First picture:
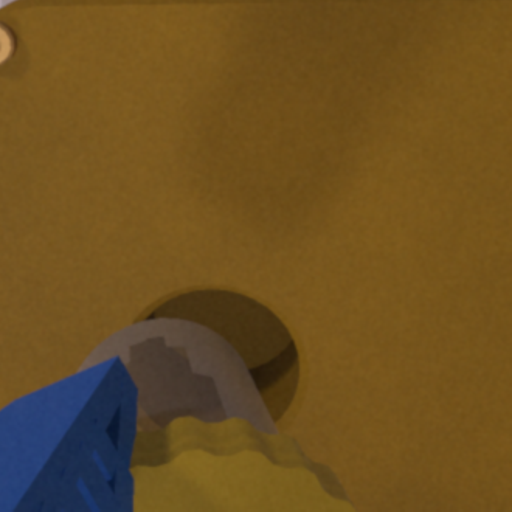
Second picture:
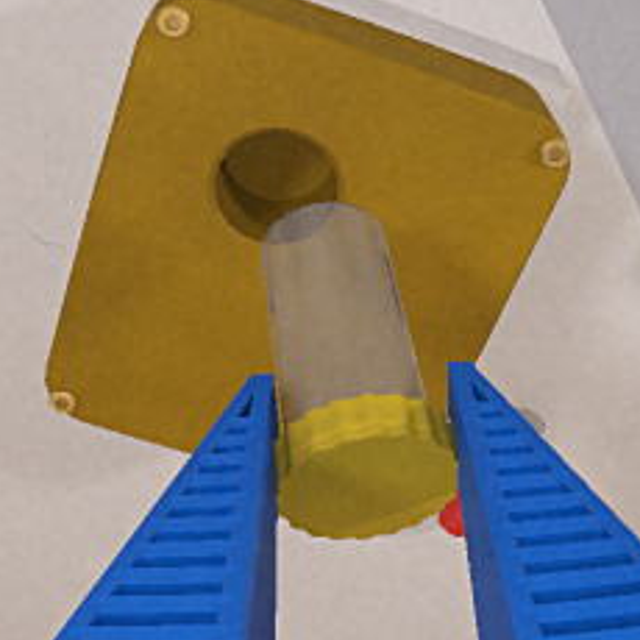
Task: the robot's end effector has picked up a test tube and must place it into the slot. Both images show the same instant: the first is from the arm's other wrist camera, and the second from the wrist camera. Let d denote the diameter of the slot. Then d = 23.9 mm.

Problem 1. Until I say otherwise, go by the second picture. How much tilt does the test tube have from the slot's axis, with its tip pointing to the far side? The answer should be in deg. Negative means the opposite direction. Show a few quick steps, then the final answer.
If it were straight, the test tube would be seen about 27° from end-on
It's seen about 44° from end-on
Its back end leans 44 - 27 = 17° to the far side, so its tip points to the near side
Final answer: -17

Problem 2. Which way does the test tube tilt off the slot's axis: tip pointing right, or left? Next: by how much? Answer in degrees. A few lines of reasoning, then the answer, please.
Tip at [322, 245]
50 mm back along its center line: [369, 490]
If it were straight, that would be at [324, 421]
The difference has a component of 51.7 px right
At about 7.41 px/mm, that's 51.7 / 7.41 = 7.0 mm
Its back end leans asin(7.0 / 50) = 8° that way, so its tip points left
Final answer: Left, 8 degrees

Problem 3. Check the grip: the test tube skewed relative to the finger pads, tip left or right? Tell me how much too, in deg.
Left, 6 degrees

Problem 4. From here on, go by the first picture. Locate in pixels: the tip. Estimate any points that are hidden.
[161, 410]

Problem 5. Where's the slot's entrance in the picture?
[212, 373]

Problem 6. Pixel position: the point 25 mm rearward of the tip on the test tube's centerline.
[177, 498]

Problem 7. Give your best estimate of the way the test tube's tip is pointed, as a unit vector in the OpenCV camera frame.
[-0.22, 0.01, 0.98]

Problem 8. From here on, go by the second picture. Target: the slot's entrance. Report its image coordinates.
[276, 191]

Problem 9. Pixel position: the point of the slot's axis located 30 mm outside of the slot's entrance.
[269, 266]

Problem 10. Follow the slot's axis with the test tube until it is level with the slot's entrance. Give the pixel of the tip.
[322, 191]

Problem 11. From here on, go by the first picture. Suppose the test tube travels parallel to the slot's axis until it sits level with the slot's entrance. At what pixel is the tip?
[187, 318]
